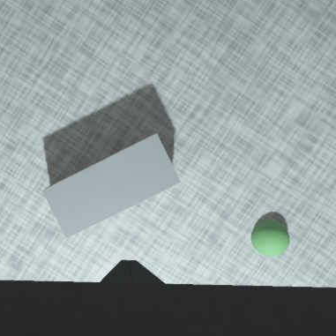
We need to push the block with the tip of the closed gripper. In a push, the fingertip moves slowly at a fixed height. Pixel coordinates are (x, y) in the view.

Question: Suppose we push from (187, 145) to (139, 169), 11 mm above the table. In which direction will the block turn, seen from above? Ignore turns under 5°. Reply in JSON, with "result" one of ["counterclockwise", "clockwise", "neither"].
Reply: {"result": "neither"}
